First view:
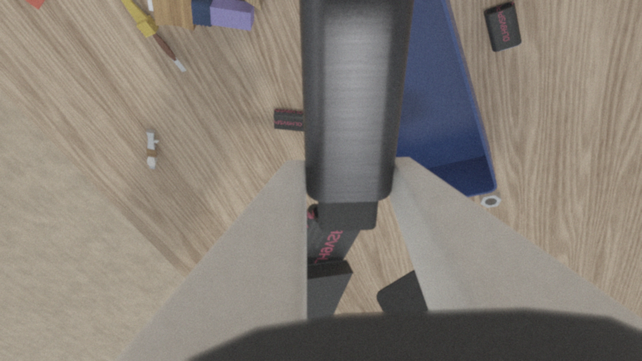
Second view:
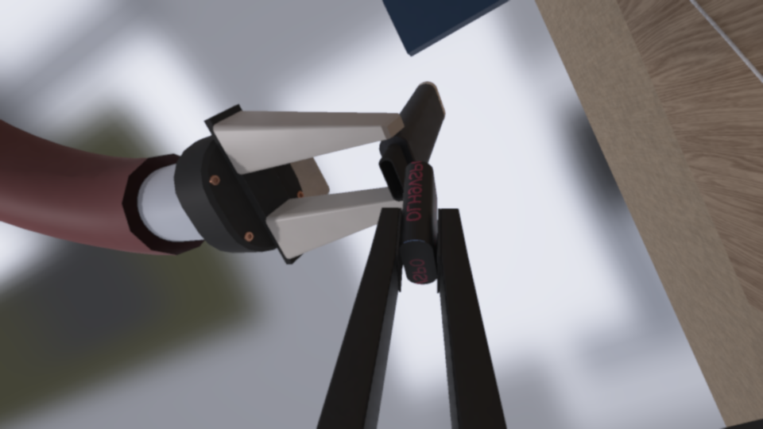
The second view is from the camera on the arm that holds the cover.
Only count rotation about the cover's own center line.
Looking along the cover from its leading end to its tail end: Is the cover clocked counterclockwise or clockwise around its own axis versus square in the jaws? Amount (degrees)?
Clockwise, 7°
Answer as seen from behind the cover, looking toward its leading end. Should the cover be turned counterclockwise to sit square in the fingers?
No
